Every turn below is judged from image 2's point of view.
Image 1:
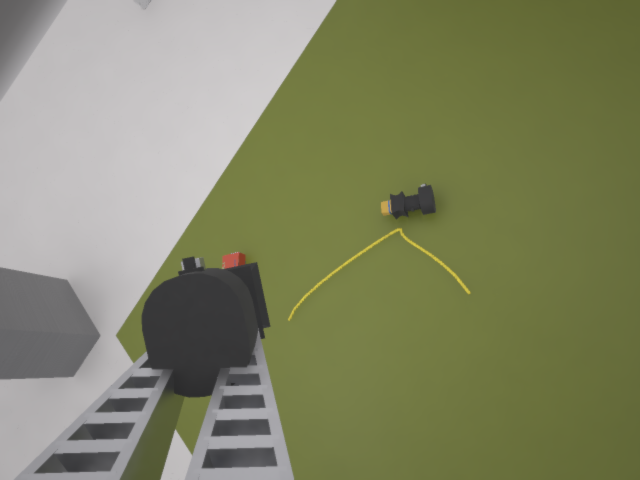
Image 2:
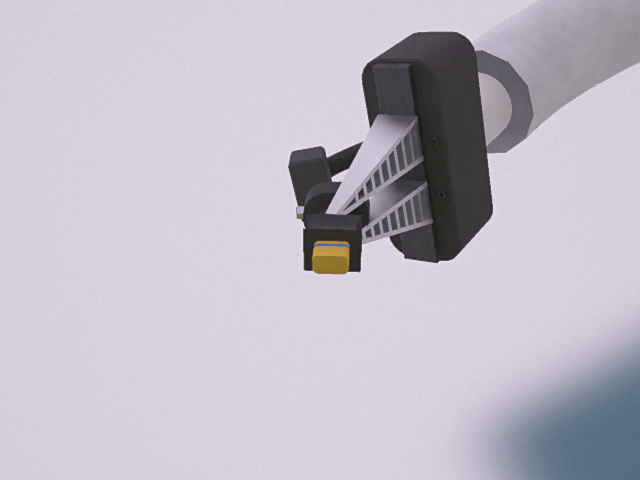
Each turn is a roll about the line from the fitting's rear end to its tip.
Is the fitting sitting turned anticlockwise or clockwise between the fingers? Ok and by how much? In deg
Clockwise, 10°
